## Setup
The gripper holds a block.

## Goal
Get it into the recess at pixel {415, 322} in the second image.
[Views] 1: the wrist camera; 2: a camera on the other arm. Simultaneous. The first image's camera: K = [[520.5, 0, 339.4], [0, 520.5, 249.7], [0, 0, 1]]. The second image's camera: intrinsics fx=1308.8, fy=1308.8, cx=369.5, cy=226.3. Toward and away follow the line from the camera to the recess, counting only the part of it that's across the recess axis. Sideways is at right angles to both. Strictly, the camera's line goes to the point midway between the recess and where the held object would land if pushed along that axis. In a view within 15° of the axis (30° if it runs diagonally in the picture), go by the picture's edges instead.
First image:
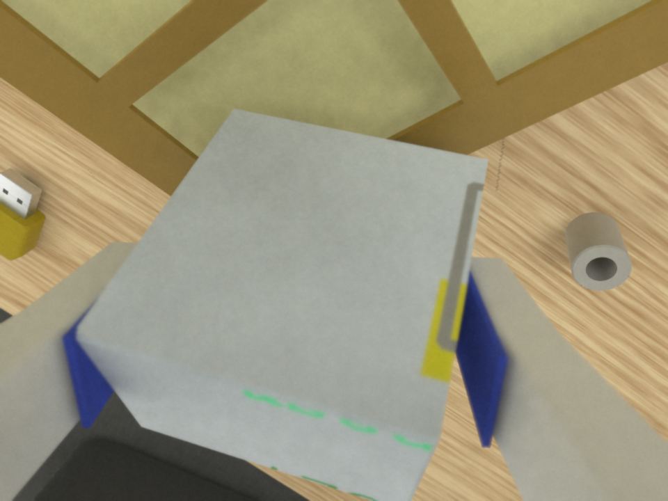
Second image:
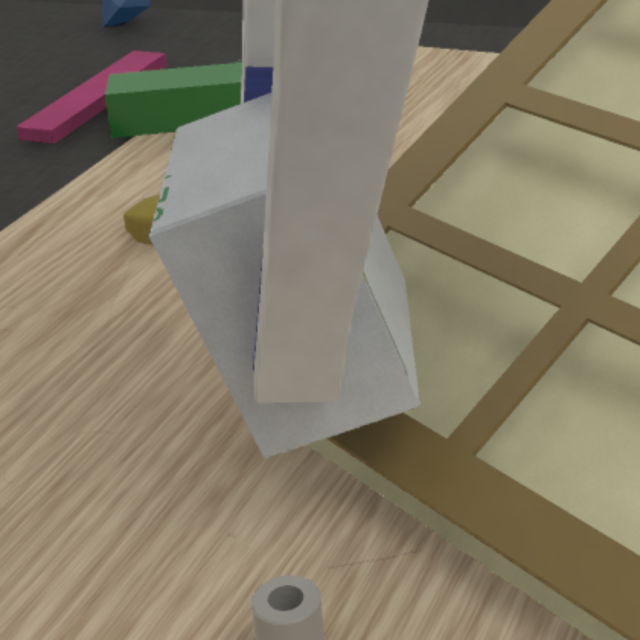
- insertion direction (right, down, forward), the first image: [0.01, -0.80, 0.60]
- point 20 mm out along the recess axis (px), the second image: (381, 265)
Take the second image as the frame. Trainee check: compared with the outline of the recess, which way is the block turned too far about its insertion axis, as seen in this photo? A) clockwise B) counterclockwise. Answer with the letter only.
A
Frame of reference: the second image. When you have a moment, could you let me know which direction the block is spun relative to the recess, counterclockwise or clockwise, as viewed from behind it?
Clockwise
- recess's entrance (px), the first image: (294, 105)
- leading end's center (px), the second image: (340, 365)
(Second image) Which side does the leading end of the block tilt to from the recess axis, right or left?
left
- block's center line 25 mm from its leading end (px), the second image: (296, 269)
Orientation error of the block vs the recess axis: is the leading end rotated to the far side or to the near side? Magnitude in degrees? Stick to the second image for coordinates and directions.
15 degrees to the near side
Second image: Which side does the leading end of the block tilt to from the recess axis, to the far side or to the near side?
near side
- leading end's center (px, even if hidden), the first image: (353, 192)
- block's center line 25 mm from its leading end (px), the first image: (317, 283)
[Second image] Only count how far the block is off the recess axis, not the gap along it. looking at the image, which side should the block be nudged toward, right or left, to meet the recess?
right
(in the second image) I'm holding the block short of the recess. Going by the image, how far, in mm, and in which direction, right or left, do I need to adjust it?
18.6 mm, right
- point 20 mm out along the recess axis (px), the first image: (287, 177)
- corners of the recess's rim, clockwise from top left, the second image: (388, 225), (561, 305), (446, 438), (281, 338)
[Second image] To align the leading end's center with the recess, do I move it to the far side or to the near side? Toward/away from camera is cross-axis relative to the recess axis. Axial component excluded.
far side
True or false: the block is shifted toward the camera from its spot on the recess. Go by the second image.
True
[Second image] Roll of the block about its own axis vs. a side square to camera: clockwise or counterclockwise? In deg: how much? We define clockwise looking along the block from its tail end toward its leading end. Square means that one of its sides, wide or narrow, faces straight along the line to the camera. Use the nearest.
13 degrees clockwise
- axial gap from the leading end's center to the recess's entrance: 8.7 mm
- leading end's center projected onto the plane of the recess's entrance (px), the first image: (353, 164)
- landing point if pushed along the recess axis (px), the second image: (356, 389)
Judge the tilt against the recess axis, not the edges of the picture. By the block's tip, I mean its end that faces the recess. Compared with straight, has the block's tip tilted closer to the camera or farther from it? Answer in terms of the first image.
Farther from the camera.
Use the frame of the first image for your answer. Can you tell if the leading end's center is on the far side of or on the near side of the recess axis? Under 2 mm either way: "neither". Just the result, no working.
far side
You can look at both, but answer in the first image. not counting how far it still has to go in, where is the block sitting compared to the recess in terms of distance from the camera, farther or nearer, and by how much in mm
farther, 15.4 mm
